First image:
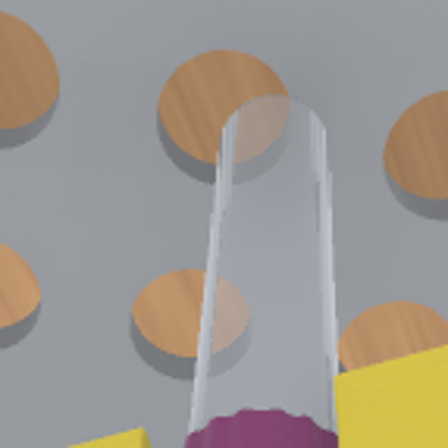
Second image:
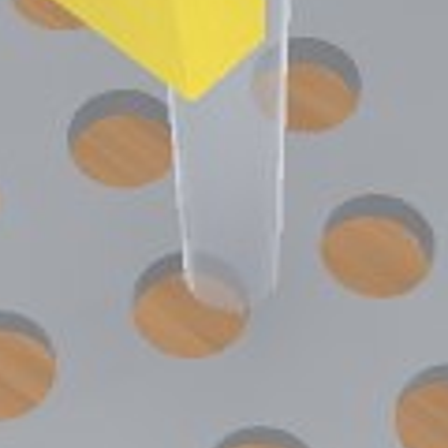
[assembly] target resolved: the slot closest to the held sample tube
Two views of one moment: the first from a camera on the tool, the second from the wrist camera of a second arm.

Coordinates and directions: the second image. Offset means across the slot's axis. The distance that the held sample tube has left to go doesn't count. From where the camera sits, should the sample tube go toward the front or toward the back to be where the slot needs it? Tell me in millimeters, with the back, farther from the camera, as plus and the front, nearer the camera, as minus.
-2 mm
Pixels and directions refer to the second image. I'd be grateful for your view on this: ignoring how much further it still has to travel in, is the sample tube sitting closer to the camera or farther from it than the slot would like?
farther
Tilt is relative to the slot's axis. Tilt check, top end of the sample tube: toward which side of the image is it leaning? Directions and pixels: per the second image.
Left
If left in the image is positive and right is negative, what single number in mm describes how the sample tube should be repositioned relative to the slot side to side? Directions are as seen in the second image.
+4 mm
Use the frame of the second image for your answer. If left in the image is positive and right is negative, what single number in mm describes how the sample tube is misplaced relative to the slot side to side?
-4 mm
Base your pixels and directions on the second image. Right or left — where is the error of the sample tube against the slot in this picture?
Right
